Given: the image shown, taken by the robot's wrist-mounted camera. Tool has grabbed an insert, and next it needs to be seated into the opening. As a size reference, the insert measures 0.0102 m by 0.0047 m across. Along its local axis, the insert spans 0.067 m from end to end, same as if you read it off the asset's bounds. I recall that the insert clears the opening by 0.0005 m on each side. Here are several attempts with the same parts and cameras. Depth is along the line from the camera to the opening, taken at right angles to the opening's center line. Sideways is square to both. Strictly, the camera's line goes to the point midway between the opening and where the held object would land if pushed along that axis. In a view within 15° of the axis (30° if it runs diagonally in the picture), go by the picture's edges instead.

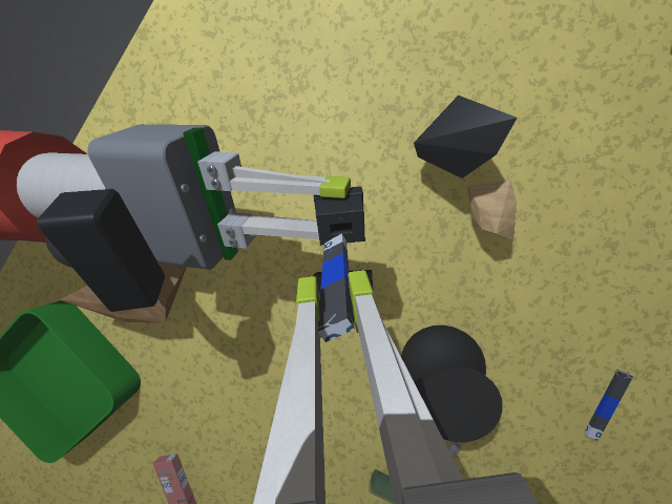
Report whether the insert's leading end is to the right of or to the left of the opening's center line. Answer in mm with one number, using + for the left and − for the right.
3.5
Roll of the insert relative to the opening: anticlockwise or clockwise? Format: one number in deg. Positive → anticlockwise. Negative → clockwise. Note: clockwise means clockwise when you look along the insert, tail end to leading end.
25
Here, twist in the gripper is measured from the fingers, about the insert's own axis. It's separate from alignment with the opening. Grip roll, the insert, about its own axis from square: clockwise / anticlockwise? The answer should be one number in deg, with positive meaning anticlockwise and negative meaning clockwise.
24
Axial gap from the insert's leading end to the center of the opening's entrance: 10.0 mm

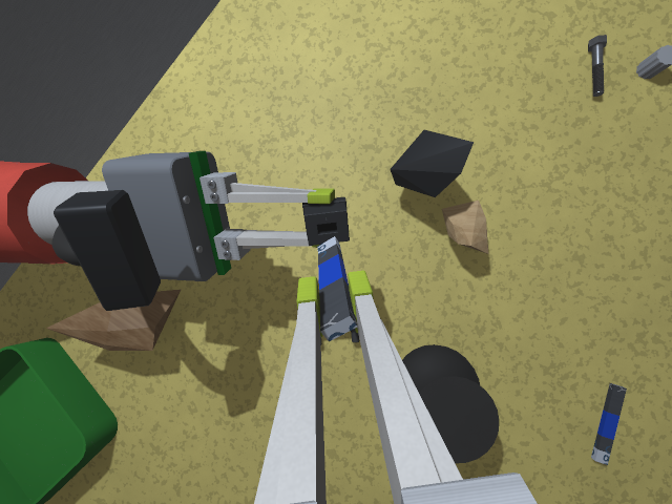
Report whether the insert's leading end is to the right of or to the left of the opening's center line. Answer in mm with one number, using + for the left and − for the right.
0.4
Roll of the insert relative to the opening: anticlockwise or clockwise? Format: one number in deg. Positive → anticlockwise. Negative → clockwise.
25
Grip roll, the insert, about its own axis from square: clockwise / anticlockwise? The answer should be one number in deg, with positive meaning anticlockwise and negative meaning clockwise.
25
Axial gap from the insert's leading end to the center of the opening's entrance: 26.2 mm

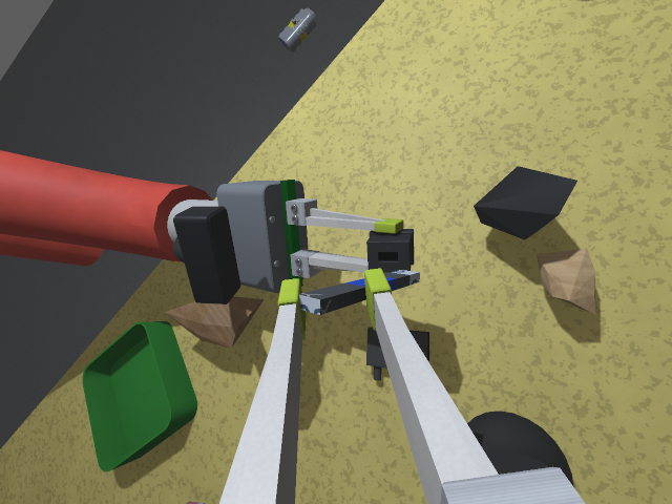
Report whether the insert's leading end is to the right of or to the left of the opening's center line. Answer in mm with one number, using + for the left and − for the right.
-13.1
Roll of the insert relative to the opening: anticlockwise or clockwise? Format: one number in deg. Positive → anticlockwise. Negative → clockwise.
0
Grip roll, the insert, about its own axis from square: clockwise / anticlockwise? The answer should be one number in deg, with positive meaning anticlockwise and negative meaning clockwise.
-10
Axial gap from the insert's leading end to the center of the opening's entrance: 31.1 mm

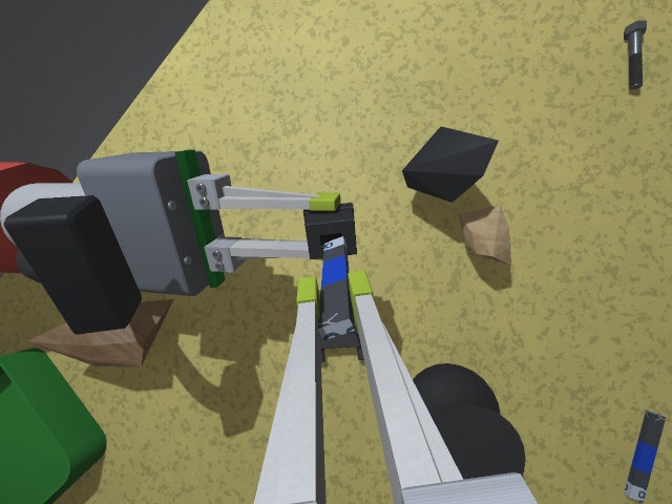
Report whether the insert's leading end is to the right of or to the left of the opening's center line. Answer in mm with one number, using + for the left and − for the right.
-1.8
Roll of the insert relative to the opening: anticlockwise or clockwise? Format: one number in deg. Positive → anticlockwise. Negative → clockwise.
16
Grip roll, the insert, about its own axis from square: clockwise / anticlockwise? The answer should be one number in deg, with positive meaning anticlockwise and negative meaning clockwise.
16
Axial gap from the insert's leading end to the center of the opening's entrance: 1.2 mm

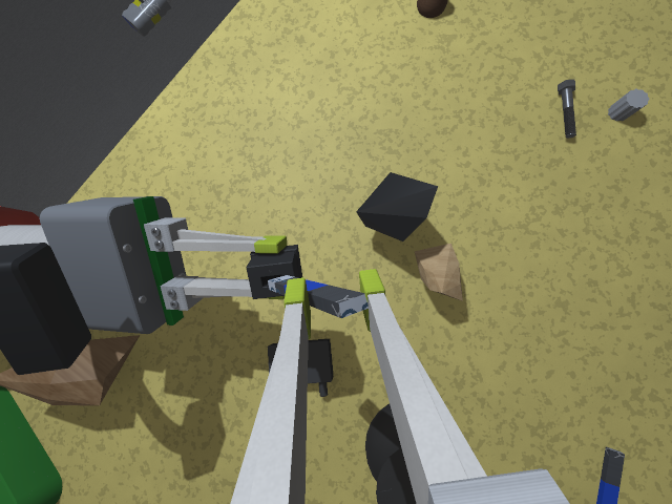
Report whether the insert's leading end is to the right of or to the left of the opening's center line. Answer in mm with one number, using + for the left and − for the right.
-3.1
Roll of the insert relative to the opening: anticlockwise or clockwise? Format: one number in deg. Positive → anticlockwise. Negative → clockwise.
0
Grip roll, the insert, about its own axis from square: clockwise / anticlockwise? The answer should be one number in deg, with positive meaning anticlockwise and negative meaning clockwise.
3
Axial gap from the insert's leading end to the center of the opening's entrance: 12.7 mm

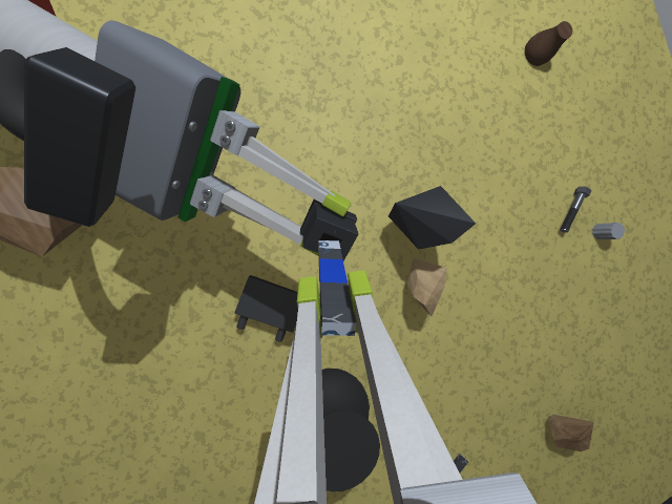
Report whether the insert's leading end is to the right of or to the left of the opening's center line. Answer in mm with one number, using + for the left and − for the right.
1.5
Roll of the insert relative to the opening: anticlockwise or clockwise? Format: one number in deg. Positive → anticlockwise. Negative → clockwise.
20
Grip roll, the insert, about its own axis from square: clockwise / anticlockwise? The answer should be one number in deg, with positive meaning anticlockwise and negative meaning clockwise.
-10
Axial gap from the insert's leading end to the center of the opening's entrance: 11.3 mm

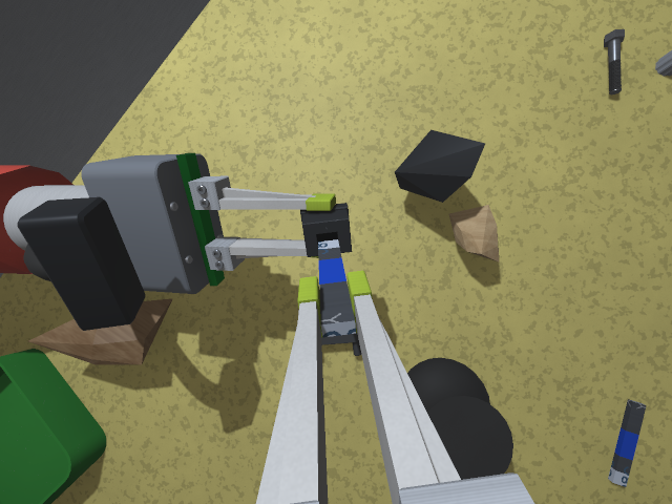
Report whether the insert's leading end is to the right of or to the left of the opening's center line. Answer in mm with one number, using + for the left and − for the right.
0.0
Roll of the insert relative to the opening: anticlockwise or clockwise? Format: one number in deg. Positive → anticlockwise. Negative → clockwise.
0
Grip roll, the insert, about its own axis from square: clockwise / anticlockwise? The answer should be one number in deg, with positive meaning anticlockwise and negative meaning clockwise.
0
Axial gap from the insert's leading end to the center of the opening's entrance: 9.2 mm

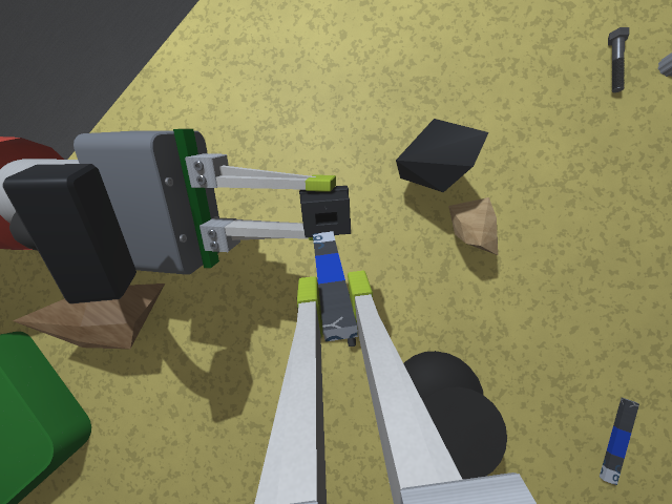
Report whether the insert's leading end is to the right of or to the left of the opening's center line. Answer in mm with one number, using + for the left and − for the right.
2.7
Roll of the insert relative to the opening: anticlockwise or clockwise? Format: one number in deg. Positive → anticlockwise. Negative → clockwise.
2
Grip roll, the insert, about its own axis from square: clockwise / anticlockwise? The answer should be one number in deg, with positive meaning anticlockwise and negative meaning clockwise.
0
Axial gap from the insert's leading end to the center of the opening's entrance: 10.0 mm
